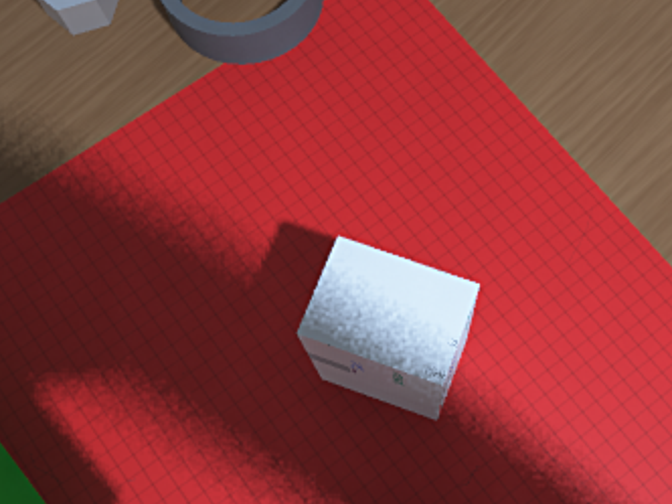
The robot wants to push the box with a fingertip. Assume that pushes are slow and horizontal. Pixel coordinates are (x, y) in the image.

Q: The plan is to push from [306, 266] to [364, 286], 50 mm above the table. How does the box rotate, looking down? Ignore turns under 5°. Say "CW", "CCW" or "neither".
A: CW

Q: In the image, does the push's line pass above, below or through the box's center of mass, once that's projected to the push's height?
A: Above it

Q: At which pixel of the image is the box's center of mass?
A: [392, 336]

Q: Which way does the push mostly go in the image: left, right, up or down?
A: right
